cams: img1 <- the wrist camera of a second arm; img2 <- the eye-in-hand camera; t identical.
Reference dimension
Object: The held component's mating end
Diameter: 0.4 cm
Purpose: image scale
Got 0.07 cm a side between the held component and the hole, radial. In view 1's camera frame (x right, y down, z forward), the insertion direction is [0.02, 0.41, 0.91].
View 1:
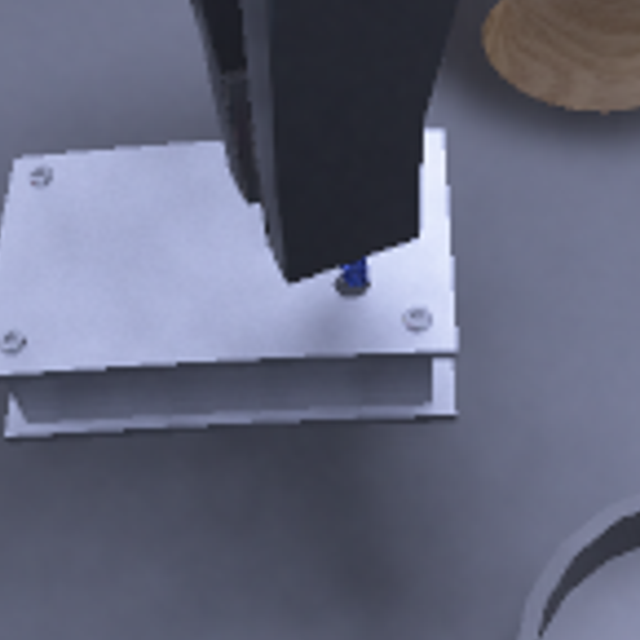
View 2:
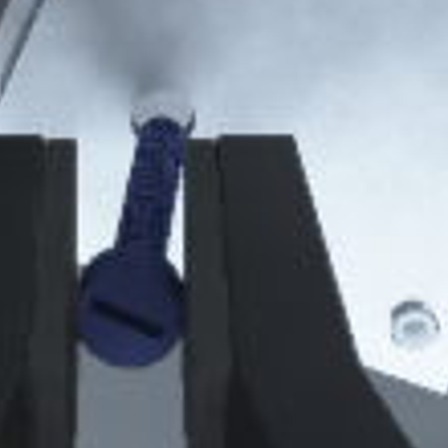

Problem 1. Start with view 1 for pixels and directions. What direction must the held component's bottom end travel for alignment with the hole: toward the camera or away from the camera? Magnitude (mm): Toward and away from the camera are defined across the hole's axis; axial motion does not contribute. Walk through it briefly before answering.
View 1: tip at (356,277), hole at (352,284)
View 2: tip at (162,138), hole at (162,119)
Let g be the gap along the axis, d the offset away from view 1's camera, and s the offset to the right in view 1
s ≈ 0.8 mm
In view 1 it looks 1.0 mm out along the axis: 0.63 g + 0.78 d = 1.0
In view 2 it looks -0.1 mm across the axis (right is positive): 0.94 d - 0.35 s = -0.1
Solving: g = 1.4 mm, d = 0.2 mm
Answer: toward, 0.2 mm
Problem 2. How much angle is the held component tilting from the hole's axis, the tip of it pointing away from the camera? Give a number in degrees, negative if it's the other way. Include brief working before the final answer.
If it were straight, the held component would be seen about 39° from end-on
It's seen about 31° from end-on
Its rear end leans 39 - 31 = 8° toward the camera, so its tip points away from the camera
Answer: 8
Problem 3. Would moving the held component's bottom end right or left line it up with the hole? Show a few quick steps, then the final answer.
Tip at (356,277), hole at (352,284)
Gap along the axis ≈ 1.3 mm
Pushed straight in, it lands at (357,282)
Its miss has a component of 5.4 px right
Scale that way ≈ 6.7 px/mm
Offset = 5.4 / 6.7 = 0.8 mm
Answer: left
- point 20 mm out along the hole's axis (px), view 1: (343,194)
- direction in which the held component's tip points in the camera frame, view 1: [0.11, 0.27, 0.96]
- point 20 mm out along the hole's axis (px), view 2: (167,278)
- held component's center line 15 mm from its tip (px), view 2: (144,229)
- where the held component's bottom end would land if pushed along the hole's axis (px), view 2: (162,128)
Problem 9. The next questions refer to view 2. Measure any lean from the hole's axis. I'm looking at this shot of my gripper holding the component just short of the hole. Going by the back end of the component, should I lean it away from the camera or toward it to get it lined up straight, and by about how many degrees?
Away from the camera, 8°
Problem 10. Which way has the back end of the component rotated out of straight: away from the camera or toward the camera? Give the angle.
Toward the camera, 8°
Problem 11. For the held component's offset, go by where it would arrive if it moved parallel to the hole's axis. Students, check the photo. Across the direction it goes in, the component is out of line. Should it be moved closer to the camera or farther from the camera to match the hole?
Closer
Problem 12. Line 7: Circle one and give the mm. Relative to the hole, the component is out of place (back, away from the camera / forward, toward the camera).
Back, away from the camera, 0.8 mm
